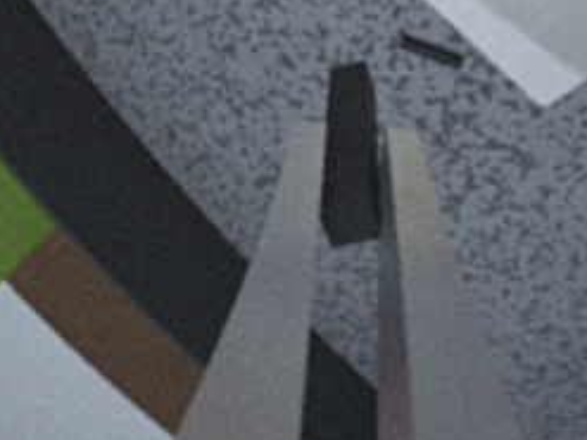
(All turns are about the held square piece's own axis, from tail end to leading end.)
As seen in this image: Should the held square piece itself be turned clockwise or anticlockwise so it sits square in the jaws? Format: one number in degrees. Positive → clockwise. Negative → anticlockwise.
23
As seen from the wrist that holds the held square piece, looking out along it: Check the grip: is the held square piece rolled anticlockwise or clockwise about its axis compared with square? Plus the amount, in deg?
anticlockwise, 23°
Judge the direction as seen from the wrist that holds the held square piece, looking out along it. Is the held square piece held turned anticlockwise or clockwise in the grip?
anticlockwise
